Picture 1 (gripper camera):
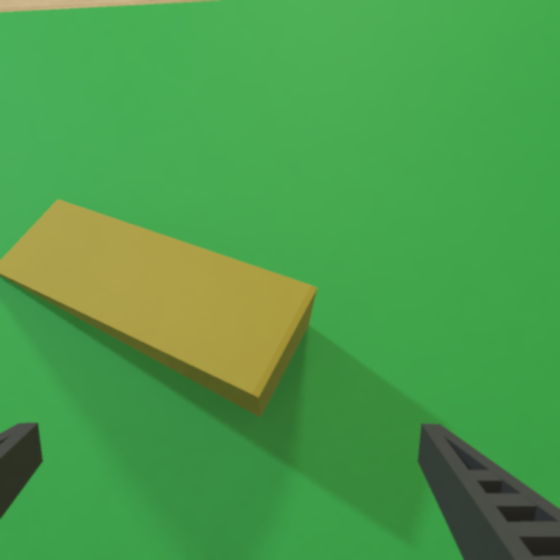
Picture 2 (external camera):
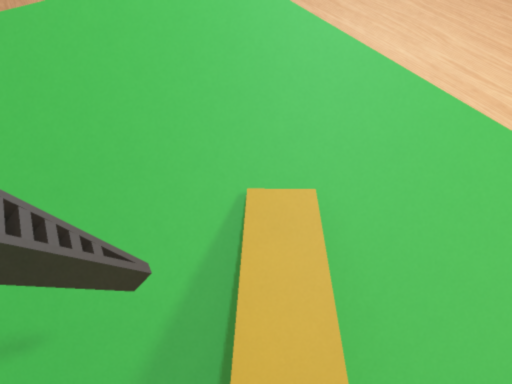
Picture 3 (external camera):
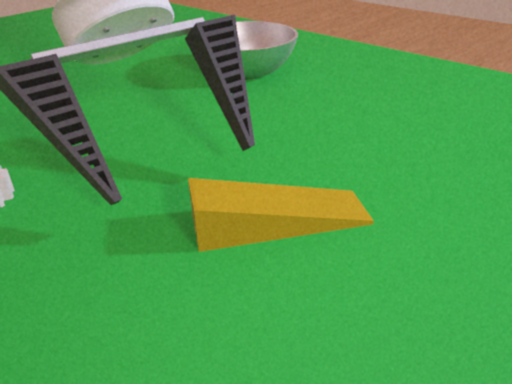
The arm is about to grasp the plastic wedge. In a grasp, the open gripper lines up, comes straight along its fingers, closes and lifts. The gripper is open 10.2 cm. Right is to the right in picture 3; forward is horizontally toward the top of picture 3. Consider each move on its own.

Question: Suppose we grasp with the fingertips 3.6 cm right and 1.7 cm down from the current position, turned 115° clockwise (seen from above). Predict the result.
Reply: It's held firmly, and lifts cleanly.

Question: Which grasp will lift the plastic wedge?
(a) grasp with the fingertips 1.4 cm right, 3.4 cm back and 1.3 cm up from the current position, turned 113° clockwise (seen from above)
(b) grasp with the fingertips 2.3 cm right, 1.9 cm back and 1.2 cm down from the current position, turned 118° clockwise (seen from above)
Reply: (b)

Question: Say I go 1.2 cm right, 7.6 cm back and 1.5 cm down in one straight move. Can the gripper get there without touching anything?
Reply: No

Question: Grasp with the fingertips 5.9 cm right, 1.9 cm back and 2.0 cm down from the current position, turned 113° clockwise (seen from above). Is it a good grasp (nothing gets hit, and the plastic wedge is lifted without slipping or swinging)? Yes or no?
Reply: Yes

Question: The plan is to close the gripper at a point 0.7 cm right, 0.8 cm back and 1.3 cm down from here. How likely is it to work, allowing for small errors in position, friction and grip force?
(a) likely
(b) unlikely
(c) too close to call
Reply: b

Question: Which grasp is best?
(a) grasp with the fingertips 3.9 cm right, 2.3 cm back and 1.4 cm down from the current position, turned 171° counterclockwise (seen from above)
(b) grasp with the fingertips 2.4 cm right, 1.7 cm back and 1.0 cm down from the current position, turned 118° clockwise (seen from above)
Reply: (b)

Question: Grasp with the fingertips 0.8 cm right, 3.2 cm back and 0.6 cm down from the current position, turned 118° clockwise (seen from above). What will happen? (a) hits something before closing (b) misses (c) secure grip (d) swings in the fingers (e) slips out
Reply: c

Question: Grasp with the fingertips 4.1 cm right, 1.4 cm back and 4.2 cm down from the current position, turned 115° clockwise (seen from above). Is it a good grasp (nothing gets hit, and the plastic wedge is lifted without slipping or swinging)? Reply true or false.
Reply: false

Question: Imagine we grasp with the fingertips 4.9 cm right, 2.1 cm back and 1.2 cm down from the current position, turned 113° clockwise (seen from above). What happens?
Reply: It's held firmly, and lifts cleanly.

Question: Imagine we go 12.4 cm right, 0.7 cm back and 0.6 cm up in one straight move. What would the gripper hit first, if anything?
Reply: The plastic wedge
